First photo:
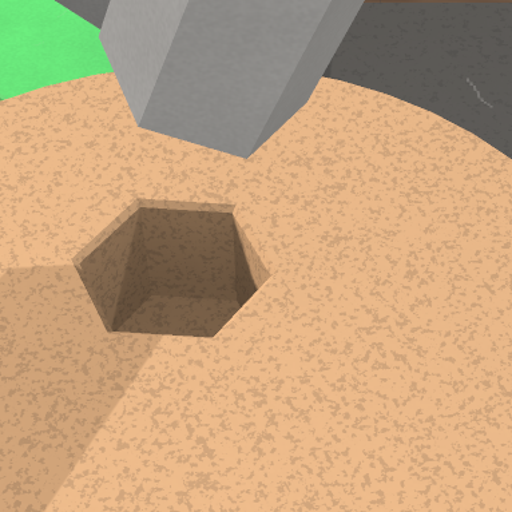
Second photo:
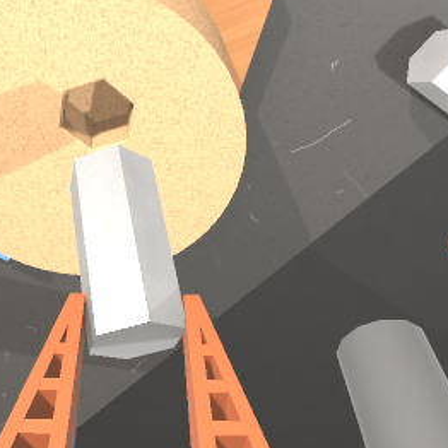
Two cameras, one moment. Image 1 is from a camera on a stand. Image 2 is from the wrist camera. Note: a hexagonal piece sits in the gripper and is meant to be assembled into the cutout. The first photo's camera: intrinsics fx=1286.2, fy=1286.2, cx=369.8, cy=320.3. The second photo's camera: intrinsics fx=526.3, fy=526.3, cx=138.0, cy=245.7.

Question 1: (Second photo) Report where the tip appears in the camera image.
(110,173)
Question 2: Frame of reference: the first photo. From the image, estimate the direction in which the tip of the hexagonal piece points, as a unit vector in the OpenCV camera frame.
[-0.38, 0.47, 0.80]
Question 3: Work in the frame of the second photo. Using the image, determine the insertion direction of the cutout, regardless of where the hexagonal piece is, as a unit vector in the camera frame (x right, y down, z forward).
[0.02, -0.66, 0.75]
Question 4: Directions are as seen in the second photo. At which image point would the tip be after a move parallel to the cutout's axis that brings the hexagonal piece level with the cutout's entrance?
(115,120)
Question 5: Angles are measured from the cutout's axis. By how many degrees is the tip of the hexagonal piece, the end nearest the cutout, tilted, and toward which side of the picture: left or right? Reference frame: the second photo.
13° to the left
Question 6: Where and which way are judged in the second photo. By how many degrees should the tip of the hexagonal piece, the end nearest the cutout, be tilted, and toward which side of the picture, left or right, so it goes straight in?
13° to the right
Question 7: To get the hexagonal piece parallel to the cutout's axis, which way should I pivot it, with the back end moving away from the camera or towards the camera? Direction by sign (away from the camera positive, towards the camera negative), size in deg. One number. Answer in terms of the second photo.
-17
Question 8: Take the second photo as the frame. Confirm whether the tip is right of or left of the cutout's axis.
right
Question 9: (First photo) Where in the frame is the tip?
(205,70)
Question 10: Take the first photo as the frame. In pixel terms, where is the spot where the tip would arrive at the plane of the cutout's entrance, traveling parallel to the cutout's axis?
(217,250)
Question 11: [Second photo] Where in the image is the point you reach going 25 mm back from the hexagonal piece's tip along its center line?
(120,236)
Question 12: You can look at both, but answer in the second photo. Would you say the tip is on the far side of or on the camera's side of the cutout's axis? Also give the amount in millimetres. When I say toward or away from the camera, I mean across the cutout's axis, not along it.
0 mm
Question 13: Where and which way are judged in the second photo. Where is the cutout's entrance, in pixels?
(96,117)
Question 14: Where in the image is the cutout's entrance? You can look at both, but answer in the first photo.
(174,265)
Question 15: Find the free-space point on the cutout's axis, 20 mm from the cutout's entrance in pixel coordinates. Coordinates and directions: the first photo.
(165,174)
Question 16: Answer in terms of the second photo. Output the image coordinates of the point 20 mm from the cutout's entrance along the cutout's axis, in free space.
(92,143)
